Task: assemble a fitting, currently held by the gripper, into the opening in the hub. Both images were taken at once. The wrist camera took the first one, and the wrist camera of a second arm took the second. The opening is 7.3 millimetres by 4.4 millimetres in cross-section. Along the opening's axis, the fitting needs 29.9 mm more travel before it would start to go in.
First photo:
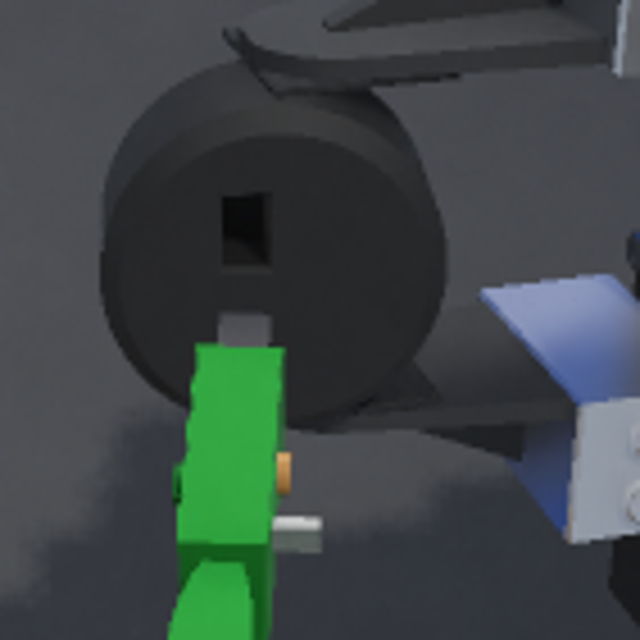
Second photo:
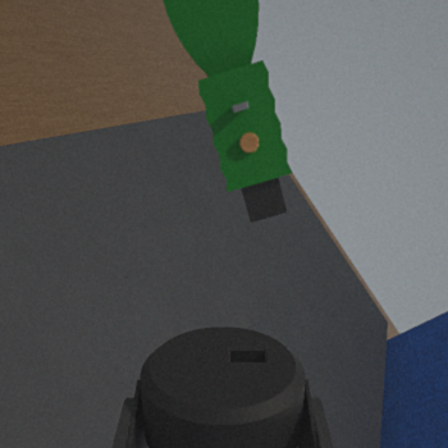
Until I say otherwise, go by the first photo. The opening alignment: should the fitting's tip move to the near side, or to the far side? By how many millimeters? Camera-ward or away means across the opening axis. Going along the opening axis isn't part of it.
Far side, 3 mm

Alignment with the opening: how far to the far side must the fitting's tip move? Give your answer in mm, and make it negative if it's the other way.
3

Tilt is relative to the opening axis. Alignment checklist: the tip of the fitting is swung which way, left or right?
right

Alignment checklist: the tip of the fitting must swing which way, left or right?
left

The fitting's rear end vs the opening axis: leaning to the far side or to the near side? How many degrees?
Far side, 15°

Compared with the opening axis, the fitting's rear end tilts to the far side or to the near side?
Far side
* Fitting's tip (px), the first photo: (246, 344)
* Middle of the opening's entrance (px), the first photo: (245, 233)
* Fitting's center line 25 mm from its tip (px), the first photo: (224, 585)
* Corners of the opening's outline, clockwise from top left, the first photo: (222, 197), (269, 196), (268, 268), (222, 269)
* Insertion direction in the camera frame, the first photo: [-0.02, -0.52, 0.85]
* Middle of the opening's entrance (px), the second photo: (247, 355)
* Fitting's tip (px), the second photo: (268, 215)
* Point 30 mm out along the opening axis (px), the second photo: (251, 217)
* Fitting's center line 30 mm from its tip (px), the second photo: (223, 46)
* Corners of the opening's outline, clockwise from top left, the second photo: (230, 349), (264, 349), (266, 361), (230, 361)
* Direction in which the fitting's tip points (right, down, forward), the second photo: [0.28, 0.91, 0.32]
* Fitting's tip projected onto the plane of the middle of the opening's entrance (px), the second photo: (262, 351)
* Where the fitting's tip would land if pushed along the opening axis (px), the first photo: (229, 201)

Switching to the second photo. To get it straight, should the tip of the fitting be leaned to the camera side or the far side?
Lean it 6° to the far side.

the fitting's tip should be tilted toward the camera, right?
no
